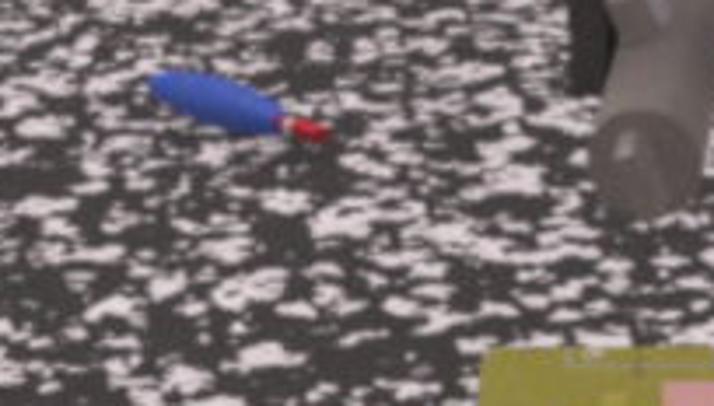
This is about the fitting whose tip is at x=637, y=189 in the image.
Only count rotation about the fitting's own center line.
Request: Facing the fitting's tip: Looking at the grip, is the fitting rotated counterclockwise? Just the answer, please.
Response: Yes

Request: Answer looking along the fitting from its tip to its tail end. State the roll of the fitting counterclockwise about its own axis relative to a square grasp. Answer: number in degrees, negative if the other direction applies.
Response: +21
